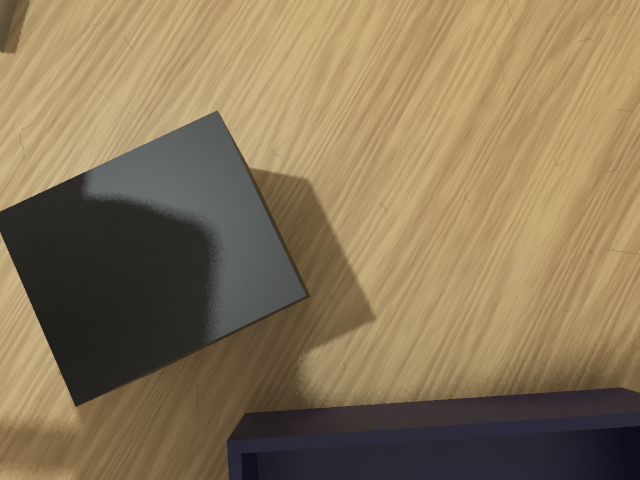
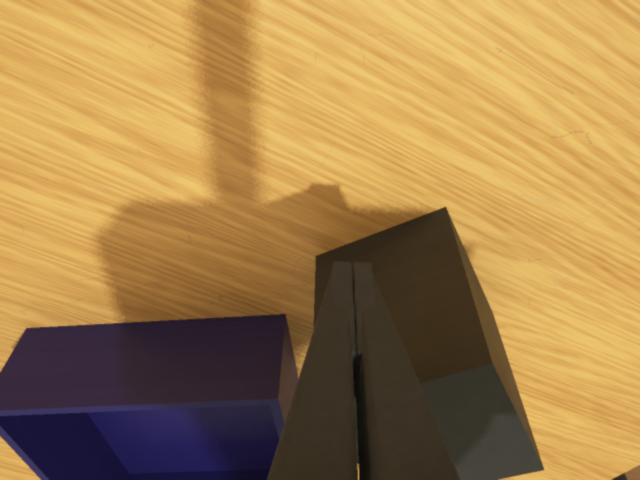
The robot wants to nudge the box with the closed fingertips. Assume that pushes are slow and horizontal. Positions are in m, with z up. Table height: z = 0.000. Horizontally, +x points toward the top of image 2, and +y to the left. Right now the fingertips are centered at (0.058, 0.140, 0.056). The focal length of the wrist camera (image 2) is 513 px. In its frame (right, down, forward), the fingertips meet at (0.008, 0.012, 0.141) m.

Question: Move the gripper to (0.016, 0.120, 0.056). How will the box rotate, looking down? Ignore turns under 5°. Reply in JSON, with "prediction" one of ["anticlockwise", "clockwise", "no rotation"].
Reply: {"prediction": "no rotation"}

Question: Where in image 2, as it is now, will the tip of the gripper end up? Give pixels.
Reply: (406, 377)

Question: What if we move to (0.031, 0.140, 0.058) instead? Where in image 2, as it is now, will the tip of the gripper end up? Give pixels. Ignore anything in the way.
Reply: (346, 353)

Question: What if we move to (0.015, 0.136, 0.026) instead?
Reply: (354, 309)

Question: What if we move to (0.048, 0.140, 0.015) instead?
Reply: (345, 222)

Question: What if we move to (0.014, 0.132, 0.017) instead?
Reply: (363, 295)

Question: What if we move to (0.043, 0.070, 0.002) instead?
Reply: (532, 213)

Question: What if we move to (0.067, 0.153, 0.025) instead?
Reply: (306, 194)

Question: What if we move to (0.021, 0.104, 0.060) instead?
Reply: (460, 378)

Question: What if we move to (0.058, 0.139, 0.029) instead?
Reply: (350, 224)
